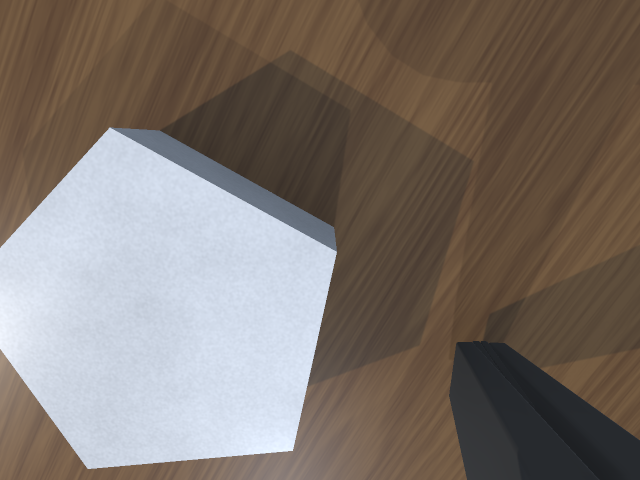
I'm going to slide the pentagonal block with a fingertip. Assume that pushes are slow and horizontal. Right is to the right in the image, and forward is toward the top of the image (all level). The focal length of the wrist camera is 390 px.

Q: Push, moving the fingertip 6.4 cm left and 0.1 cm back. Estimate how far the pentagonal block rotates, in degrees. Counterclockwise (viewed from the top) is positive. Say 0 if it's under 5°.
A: -18
